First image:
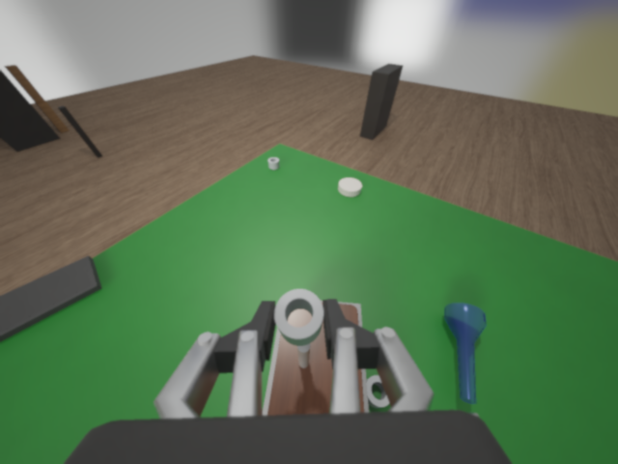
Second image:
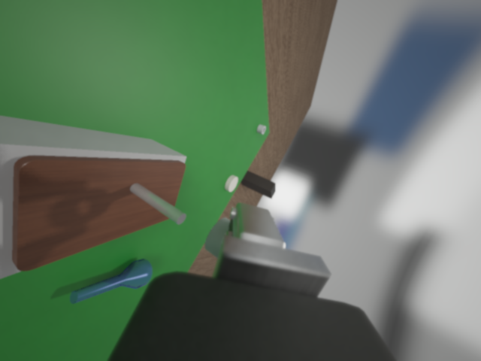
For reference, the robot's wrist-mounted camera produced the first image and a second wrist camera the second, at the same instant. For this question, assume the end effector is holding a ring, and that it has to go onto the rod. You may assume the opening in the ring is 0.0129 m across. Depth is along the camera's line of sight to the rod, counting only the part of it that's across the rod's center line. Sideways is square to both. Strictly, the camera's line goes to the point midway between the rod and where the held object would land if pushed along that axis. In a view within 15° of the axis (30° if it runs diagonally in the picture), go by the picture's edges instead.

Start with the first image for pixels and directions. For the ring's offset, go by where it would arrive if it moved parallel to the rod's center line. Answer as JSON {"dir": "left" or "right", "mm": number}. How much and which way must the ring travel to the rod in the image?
{"dir": "right", "mm": 2}
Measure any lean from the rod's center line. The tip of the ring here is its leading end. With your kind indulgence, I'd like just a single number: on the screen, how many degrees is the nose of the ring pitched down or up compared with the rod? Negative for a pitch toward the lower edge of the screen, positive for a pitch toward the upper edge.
+3°
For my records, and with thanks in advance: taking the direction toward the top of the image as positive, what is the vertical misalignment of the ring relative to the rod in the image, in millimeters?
+5 mm
